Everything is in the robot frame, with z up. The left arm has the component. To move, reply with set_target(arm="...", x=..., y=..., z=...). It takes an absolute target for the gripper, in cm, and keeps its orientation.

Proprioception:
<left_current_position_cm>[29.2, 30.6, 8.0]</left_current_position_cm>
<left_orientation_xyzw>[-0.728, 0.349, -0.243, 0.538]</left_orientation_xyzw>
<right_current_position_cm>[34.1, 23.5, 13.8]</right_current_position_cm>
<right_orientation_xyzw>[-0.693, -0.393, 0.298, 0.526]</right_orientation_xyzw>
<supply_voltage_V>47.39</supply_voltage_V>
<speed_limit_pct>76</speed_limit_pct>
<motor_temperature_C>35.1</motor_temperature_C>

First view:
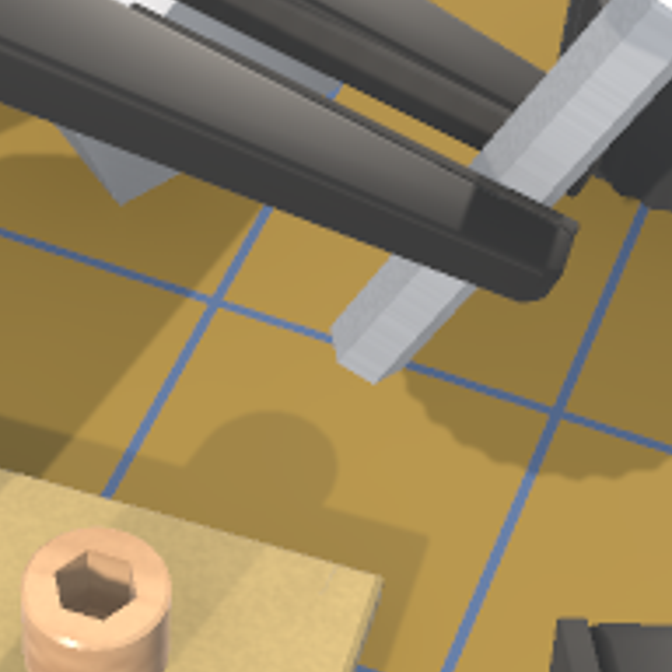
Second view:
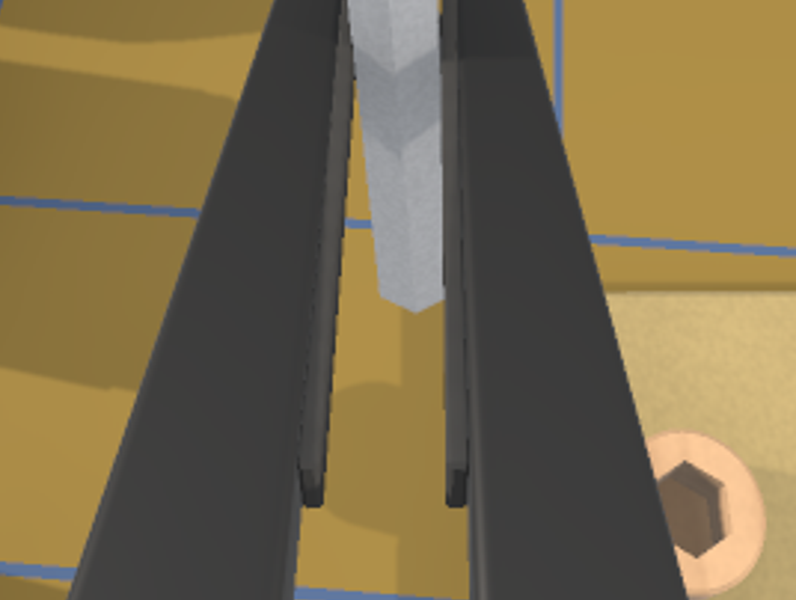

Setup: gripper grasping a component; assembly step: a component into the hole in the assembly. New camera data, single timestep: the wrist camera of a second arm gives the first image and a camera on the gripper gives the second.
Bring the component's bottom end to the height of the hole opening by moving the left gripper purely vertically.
set_target(arm="left", x=29.2, y=30.6, z=6.9)
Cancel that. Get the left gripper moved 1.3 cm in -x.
set_target(arm="left", x=27.9, y=30.6, z=8.0)
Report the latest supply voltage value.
47.39 V
